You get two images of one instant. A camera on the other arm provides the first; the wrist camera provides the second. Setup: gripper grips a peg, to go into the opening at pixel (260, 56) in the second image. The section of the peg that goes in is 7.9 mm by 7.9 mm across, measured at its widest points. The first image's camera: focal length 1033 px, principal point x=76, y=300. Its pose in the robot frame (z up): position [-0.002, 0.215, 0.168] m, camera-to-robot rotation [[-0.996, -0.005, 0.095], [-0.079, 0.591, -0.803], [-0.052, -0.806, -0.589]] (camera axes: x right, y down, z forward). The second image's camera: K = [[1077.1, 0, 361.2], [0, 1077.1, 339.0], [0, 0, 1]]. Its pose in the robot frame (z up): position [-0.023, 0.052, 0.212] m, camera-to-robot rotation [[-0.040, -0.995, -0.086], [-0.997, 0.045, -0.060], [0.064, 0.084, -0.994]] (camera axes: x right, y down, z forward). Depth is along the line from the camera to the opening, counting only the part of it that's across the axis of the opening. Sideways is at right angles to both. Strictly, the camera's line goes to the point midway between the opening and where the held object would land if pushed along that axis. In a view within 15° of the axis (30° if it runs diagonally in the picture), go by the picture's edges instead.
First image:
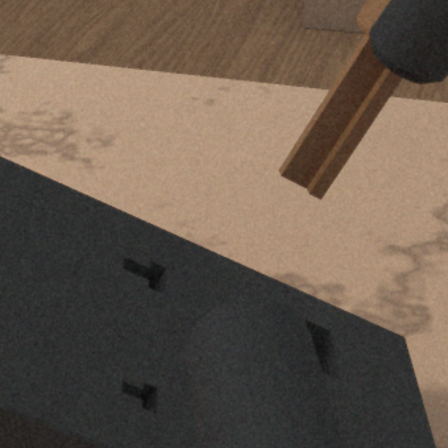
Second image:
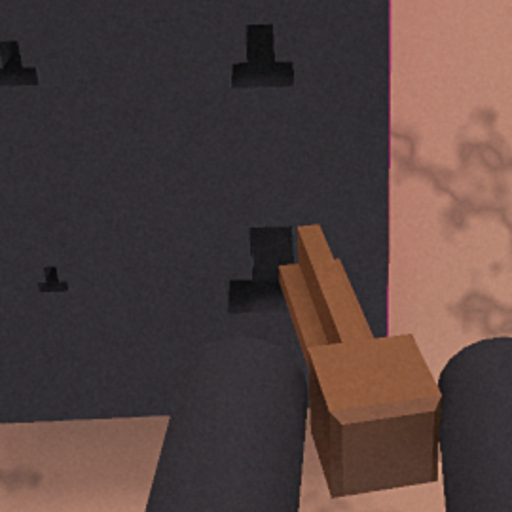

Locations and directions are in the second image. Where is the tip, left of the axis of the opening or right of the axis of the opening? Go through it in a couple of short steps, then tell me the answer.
Tip at x=309, y=252, opening at x=260, y=56
Gap along the axis ≈ 27.2 mm
Pushed straight in, it lands at x=302, y=166
Its miss has a component of 38.1 px right
Scale that way ≈ 6.92 px/mm
Offset = 38.1 / 6.92 = 5.5 mm
Final answer: right

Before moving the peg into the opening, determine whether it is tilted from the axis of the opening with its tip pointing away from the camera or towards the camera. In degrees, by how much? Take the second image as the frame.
1 degree towards

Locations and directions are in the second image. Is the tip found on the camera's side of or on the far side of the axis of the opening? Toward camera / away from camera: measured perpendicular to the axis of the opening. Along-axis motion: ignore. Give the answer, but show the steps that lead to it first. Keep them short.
The second image: tip at x=309, y=252, opening at x=260, y=56
The first image: tip at x=298, y=182, opening at x=145, y=272
Let g be the gap along the axis, d the offset away from the second image's camera, and s the offset to the right in the second image
s ≈ 5.5 mm
In the second image it looks 24.1 mm out along the axis: 0.31 g + 0.95 d - 0.05 s = 24.1
In the first image it looks 28.4 mm out along the axis: 0.86 g + 0.14 d + 0.5 s = 28.4
Solving: g = 27.1 mm, d = 16.8 mm
Final answer: far side

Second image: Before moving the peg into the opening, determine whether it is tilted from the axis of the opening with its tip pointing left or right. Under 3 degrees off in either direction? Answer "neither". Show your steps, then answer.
Tip at x=309, y=252
30 mm back along its center line: x=362, y=389
If it were straight, that would be at x=318, y=388
The difference has a component of 44.3 px right
At about 9.49 px/mm, that's 44.3 / 9.49 = 4.7 mm
Its tail end leans asin(4.7 / 30) = 9° that way, so its tip points left
Final answer: left

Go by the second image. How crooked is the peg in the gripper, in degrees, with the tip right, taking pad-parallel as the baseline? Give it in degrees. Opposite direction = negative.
-14

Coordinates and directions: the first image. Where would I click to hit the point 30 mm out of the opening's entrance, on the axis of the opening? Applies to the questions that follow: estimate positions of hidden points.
x=225, y=145

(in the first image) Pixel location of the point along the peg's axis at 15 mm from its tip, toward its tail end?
x=345, y=110

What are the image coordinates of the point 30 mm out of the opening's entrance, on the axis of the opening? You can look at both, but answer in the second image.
x=259, y=139

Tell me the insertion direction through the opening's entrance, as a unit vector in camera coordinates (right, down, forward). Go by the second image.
[-0.07, -0.54, 0.84]

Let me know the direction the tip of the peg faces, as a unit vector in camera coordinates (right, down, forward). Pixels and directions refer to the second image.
[-0.23, -0.55, 0.80]

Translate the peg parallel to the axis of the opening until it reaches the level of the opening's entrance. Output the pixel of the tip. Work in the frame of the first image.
x=222, y=290

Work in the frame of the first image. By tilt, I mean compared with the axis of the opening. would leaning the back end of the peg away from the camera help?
no

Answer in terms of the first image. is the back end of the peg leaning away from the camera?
yes

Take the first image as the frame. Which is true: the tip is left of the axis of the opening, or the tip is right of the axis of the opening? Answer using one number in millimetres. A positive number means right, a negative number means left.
14.2
